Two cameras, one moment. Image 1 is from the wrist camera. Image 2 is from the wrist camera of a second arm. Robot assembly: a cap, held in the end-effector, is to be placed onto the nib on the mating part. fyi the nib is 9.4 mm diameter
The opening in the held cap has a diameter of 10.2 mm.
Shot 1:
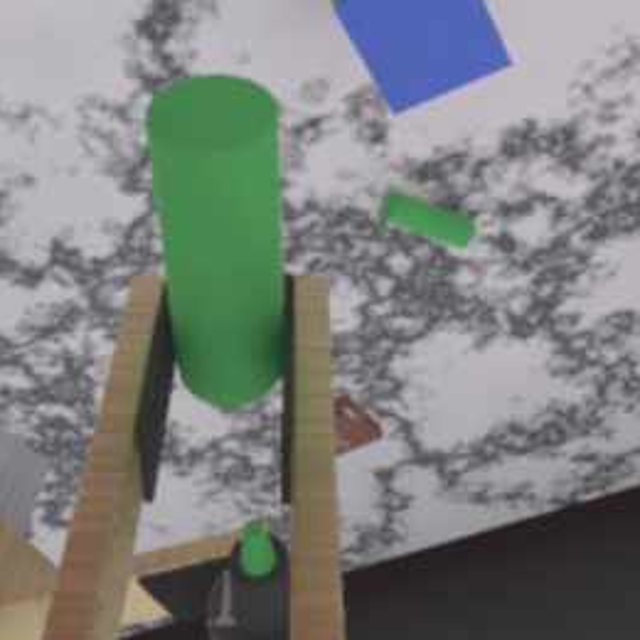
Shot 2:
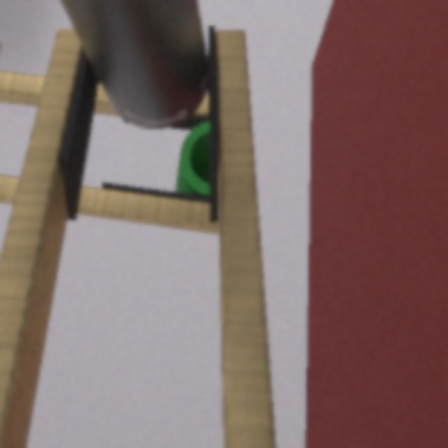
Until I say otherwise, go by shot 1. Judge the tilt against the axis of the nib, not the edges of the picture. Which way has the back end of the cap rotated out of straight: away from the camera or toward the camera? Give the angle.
Toward the camera, 8.3°

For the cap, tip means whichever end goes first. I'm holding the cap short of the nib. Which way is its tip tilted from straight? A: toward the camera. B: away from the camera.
B

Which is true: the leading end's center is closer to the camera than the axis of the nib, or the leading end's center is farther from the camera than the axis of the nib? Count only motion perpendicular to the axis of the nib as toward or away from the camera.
farther

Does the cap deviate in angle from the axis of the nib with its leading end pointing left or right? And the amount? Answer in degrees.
2.6° left

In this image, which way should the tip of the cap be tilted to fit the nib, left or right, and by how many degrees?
Right, 2.6 degrees
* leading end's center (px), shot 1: (231, 362)
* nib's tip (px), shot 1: (253, 528)
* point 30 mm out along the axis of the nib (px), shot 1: (226, 359)
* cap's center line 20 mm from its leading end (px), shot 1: (222, 251)
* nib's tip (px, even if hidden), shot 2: (168, 111)
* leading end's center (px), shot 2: (215, 157)
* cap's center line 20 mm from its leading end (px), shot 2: (209, 175)
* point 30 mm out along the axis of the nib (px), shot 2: (184, 160)
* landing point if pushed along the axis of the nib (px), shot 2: (207, 119)
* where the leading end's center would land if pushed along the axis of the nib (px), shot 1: (250, 484)

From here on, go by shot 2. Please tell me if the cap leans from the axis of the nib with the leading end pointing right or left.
right

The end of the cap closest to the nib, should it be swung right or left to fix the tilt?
It should be swung left.
